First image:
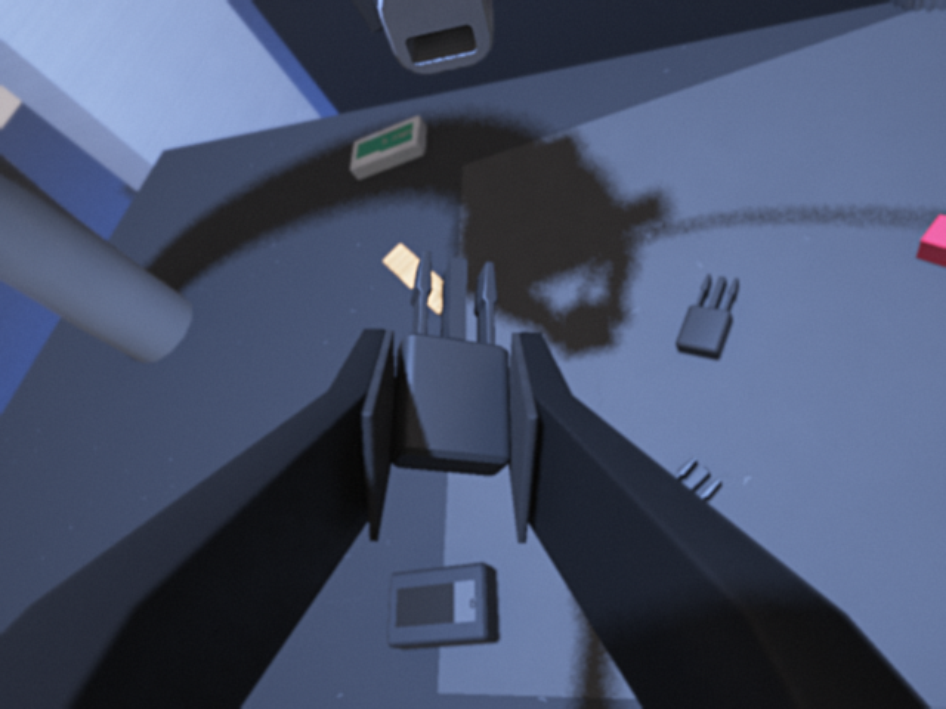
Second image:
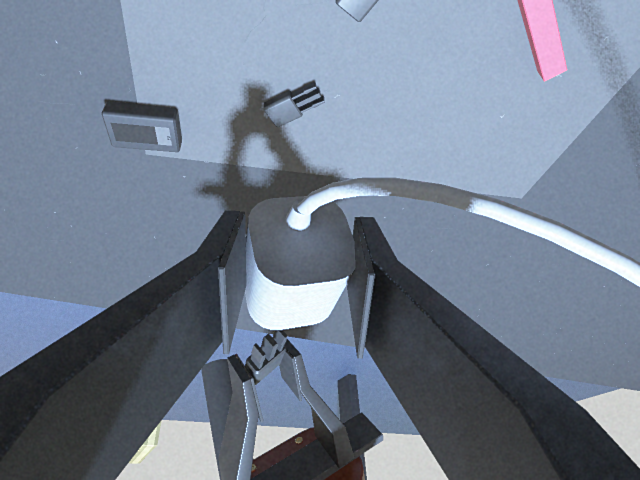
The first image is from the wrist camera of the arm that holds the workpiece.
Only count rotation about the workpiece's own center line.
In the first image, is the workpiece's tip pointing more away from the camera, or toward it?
away
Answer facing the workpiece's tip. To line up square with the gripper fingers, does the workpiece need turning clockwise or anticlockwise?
clockwise
